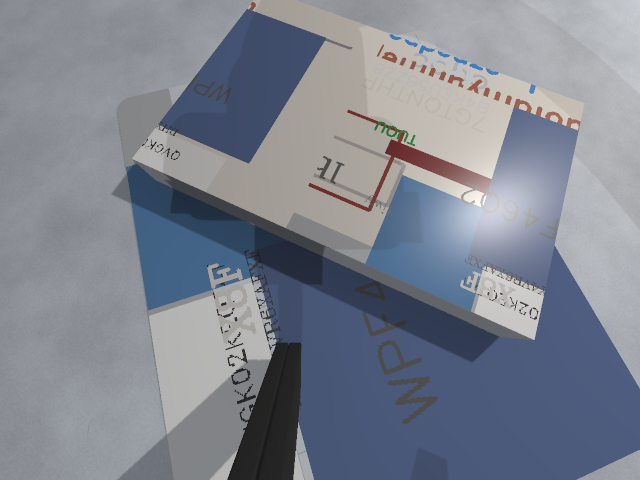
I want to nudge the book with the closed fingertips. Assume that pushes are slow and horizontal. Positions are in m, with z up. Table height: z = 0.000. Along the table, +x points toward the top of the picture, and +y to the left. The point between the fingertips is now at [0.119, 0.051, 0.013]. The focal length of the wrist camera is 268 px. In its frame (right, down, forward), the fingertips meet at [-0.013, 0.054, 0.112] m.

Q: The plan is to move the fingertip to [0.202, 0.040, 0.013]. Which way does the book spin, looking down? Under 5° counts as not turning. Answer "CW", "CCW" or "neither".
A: CW

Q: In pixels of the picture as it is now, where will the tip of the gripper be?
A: [315, 188]

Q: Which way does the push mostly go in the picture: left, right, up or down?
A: up

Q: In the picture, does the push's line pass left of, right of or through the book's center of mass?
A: Left of it

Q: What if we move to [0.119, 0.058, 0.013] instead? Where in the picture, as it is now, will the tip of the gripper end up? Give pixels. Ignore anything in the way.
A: [272, 369]

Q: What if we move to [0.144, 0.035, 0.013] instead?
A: [325, 307]

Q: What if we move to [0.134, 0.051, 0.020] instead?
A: [288, 330]
